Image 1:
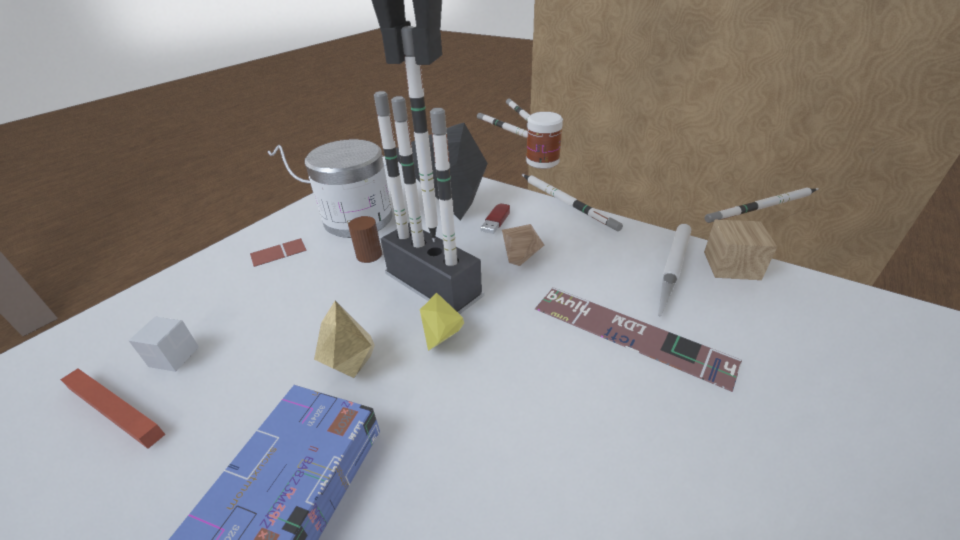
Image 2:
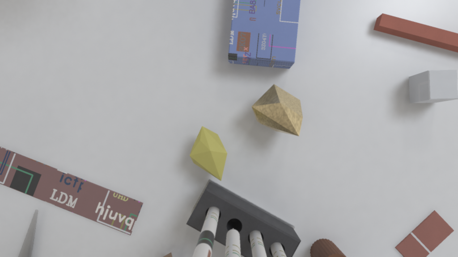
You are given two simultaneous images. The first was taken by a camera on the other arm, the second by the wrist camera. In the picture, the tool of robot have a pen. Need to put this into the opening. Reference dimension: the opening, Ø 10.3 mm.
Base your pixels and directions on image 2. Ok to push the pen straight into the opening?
Yes. It's lined up and straight, so guide it straight in.
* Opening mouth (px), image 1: (434, 251)
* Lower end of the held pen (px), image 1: (434, 241)
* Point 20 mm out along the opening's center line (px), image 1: (431, 226)
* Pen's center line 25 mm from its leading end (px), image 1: (430, 208)
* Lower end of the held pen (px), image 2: (233, 229)
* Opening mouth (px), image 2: (234, 226)
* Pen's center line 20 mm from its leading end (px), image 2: (233, 239)
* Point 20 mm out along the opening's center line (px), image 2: (234, 236)
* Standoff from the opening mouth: 8.9 mm
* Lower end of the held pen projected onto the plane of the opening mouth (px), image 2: (233, 225)
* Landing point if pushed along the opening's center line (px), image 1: (435, 252)
